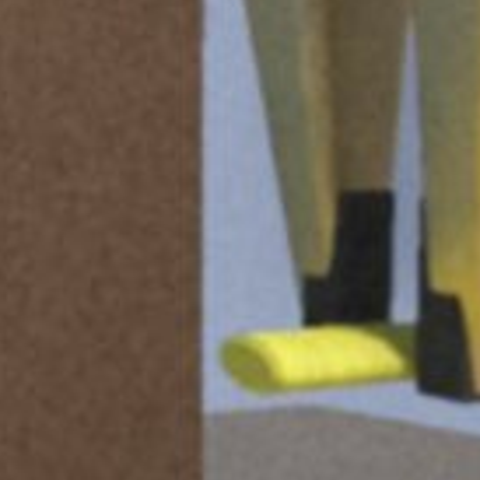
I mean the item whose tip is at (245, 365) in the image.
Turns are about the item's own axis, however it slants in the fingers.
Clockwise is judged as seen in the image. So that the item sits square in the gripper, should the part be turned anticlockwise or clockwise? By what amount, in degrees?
anticlockwise, 6 deg
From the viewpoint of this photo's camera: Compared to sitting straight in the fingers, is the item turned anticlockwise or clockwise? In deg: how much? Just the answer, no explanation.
clockwise, 6 deg
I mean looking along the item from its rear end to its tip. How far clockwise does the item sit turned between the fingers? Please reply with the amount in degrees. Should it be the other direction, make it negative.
-6
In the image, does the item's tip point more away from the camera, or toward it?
toward
